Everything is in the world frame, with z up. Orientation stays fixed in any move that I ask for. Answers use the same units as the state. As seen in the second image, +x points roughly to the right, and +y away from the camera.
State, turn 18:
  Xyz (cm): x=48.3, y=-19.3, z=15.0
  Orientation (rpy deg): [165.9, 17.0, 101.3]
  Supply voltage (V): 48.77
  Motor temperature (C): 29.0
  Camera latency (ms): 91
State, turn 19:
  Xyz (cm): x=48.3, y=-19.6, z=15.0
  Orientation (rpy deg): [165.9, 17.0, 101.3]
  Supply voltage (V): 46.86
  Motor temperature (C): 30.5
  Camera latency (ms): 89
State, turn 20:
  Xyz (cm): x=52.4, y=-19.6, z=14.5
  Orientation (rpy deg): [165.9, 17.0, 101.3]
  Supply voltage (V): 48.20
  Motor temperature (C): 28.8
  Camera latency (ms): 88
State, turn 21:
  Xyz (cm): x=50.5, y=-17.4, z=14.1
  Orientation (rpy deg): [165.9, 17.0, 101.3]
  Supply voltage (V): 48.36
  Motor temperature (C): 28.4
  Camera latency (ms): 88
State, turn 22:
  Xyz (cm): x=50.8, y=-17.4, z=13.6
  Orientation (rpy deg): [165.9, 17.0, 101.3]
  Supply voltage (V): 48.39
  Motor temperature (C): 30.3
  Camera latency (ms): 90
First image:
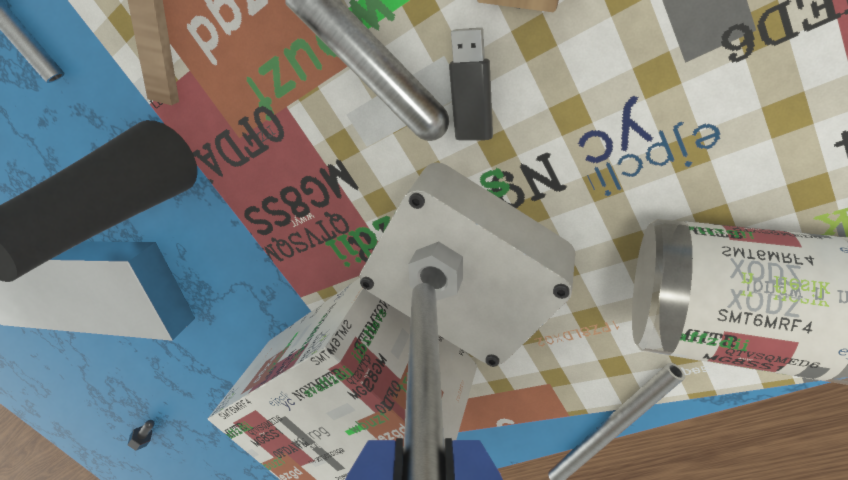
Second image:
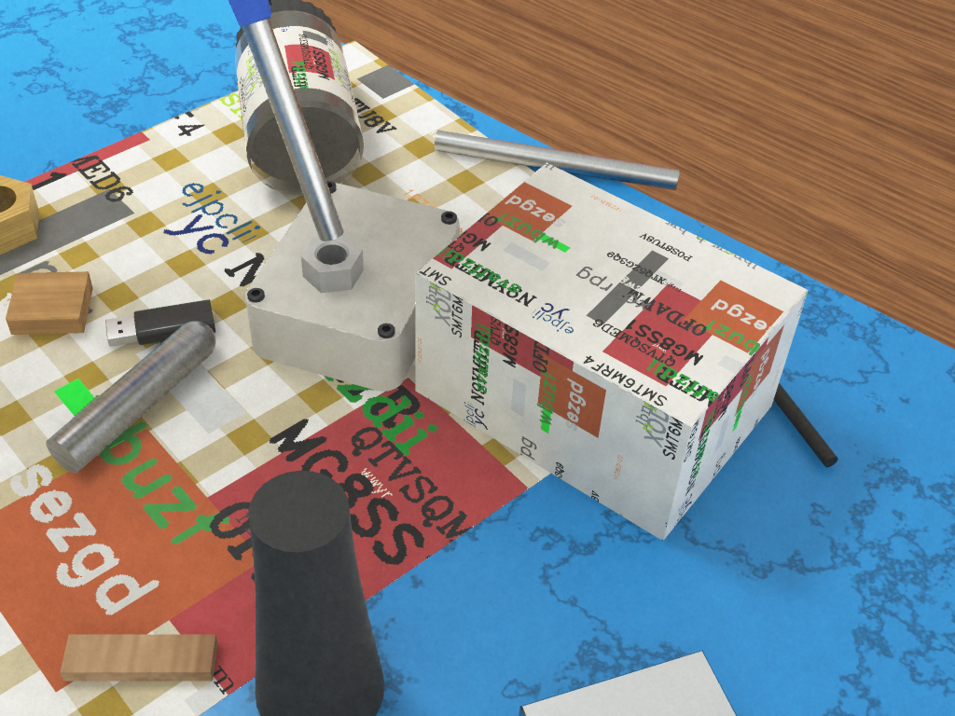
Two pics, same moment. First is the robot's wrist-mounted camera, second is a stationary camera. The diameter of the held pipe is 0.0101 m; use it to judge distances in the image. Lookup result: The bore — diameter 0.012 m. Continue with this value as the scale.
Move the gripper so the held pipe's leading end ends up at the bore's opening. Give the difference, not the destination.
x=-0.1, y=0.1, z=-1.0
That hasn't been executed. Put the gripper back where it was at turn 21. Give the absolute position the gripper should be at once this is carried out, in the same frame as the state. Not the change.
x=50.5, y=-17.4, z=14.1
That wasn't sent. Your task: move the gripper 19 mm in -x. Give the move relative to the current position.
x=-1.9, y=0.0, z=0.0
